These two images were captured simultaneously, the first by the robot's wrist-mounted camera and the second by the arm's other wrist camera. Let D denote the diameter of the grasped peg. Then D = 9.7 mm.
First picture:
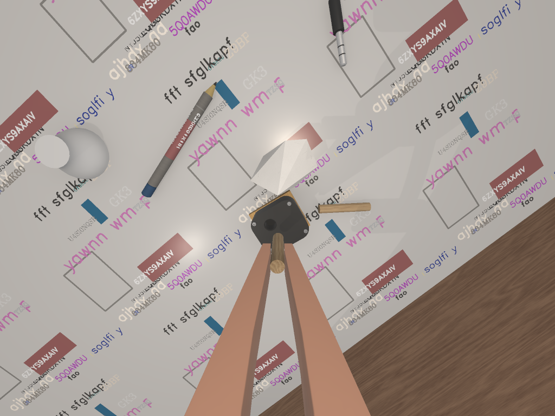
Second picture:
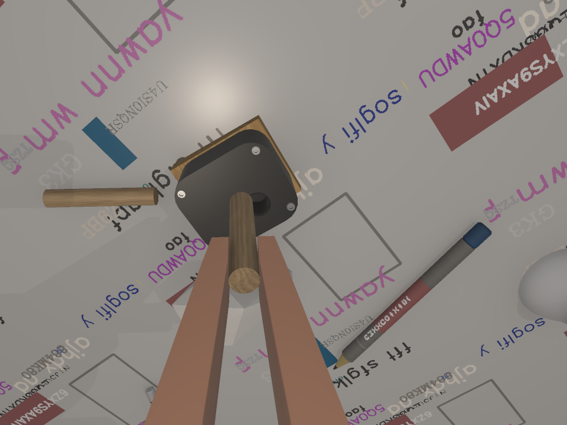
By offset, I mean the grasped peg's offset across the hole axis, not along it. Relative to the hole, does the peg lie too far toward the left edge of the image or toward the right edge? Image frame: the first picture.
It lies too far toward the right edge.
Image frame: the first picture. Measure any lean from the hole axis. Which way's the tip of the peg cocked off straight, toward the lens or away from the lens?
Away
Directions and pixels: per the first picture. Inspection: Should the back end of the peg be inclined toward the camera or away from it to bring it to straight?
The back end should be inclined 2° away from the camera.
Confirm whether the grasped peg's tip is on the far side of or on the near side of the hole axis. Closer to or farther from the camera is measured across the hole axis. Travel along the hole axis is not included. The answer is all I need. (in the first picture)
far side
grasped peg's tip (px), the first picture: (278,237)
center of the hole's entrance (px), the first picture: (270,224)
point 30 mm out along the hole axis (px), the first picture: (269,235)
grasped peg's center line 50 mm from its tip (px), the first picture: (277,261)
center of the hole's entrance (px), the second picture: (257,204)
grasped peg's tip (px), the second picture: (241,202)
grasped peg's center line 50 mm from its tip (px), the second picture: (243,266)
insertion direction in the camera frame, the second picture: [-0.09, -0.41, 0.91]
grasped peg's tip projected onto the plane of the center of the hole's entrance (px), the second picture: (241,189)
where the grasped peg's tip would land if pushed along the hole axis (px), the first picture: (278,232)
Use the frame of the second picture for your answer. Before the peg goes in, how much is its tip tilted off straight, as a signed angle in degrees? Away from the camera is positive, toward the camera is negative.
-2°
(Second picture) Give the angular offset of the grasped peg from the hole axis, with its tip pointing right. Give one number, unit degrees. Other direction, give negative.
-1
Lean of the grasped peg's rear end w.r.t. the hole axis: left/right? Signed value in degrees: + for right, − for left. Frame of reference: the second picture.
1
